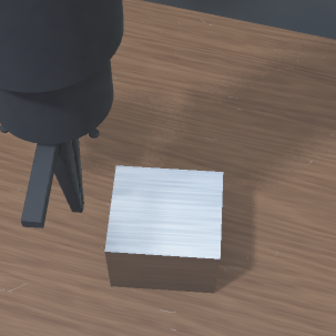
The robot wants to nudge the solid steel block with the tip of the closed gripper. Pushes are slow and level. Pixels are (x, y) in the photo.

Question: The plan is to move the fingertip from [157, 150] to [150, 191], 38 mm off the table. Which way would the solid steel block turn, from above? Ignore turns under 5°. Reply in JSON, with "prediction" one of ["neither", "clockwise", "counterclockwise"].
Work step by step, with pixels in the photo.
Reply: In the photo, it goes mostly down.
The center of mass is at [165, 230]. Projected to the push's height, it's at [166, 219].
The push's line passes left of the center of mass.
Pushing down, left of the center of mass, turns it counterclockwise.
Answer: {"prediction": "counterclockwise"}
